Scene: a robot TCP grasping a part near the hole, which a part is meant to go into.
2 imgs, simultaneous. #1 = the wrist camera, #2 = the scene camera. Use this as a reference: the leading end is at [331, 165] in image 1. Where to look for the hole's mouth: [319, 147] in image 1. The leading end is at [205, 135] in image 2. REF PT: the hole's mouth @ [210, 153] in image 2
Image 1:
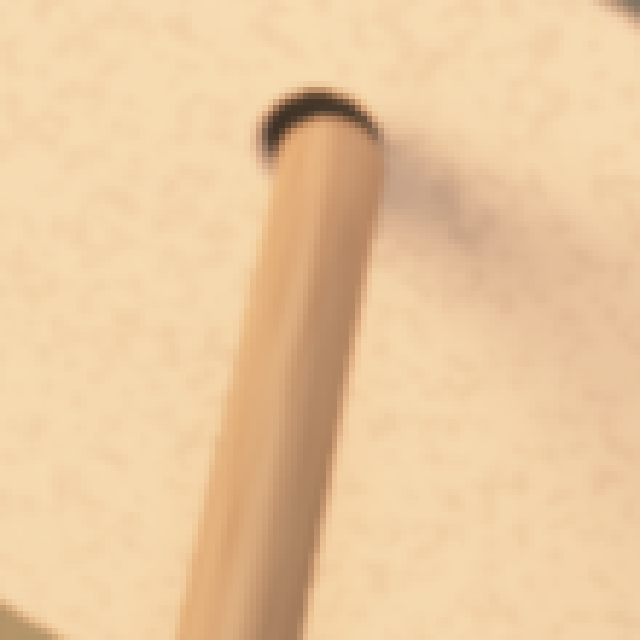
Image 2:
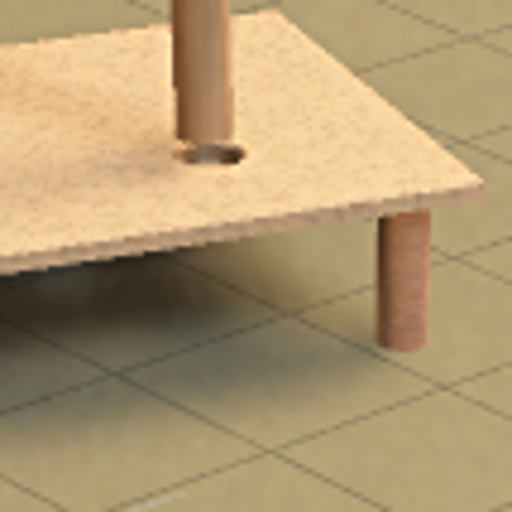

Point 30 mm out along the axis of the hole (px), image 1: [290, 445]
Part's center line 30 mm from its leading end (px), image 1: [264, 510]
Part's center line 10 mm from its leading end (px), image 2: [200, 25]
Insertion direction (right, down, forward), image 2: [-0.04, 0.83, 0.55]
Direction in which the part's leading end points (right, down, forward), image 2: [0.00, 0.88, 0.48]
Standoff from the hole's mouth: 2 mm
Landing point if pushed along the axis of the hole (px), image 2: [205, 155]
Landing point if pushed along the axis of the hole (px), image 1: [333, 148]
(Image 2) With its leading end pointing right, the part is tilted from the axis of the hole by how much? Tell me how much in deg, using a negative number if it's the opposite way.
+2
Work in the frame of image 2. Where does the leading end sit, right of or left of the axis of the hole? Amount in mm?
0 mm
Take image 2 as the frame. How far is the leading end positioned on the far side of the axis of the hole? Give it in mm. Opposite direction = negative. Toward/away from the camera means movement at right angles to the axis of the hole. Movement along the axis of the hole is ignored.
-1
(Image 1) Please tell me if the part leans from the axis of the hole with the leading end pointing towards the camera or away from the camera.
Towards
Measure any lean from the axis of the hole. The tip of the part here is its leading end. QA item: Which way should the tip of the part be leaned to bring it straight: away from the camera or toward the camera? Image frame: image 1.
The tip should be leaned 5° away from the camera.
